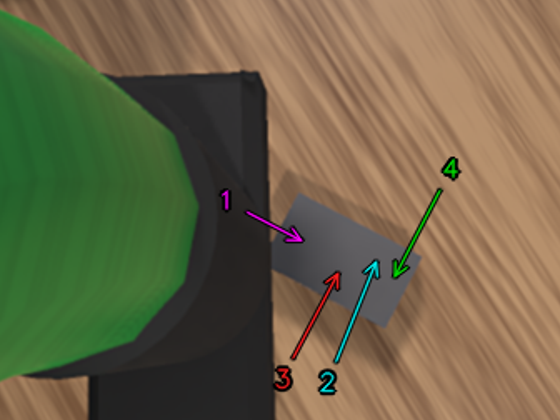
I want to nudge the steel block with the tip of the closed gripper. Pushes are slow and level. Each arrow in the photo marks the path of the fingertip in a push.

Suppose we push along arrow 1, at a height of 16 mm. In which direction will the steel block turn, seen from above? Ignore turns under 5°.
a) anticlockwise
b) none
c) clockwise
b
